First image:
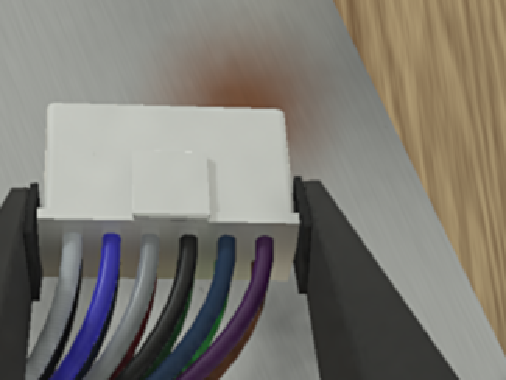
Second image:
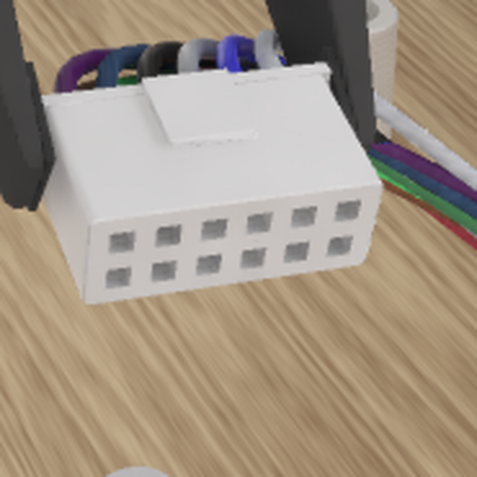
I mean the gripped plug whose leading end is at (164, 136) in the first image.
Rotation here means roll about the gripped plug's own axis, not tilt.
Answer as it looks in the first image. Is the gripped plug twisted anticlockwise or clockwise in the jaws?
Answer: clockwise

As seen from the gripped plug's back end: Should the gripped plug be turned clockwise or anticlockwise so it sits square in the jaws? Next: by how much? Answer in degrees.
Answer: anticlockwise, 4.1°

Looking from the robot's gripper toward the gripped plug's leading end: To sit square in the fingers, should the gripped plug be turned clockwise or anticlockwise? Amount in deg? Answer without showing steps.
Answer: anticlockwise, 4.1°

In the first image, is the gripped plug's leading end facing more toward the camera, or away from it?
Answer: away
